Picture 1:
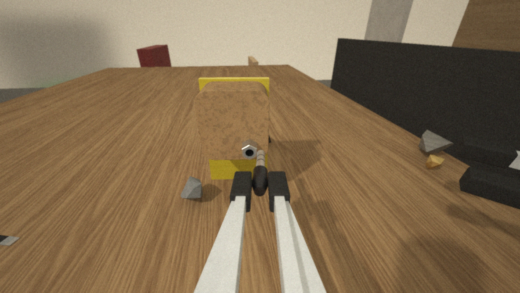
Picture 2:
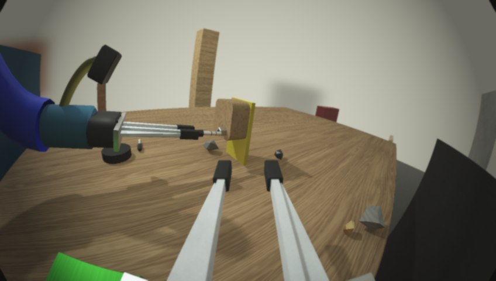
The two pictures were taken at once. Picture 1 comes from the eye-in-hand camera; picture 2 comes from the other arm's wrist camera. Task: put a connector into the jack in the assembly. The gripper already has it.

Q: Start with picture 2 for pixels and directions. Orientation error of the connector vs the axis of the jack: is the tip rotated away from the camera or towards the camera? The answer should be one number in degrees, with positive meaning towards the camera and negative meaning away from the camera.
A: 2
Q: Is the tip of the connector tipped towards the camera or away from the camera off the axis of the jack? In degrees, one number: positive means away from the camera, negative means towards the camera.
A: -2
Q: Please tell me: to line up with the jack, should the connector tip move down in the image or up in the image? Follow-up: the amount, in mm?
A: 3 mm up
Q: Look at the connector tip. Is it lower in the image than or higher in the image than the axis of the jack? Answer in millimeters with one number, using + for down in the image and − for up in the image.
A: 3
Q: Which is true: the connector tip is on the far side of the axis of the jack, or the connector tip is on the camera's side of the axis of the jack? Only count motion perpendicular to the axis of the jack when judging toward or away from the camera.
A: camera's side
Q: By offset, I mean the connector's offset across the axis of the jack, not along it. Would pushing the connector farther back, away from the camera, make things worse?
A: No
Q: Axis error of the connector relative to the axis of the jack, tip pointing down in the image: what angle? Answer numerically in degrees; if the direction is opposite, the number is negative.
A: 5
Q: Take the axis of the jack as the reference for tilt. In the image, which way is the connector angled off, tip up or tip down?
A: Tip down
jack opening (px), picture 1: (249, 152)
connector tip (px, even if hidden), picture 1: (261, 152)
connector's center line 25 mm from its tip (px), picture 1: (260, 168)
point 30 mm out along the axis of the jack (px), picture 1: (249, 174)
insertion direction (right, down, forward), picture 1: [-0.04, -0.48, 0.88]
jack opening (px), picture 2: (218, 131)
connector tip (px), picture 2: (221, 133)
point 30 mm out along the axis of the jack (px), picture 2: (200, 133)
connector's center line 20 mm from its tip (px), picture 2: (208, 133)
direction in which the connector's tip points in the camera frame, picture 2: [0.83, 0.00, 0.56]
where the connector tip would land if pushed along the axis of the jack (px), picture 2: (221, 133)
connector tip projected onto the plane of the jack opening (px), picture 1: (261, 152)
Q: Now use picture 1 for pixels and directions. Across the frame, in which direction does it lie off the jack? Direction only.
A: right
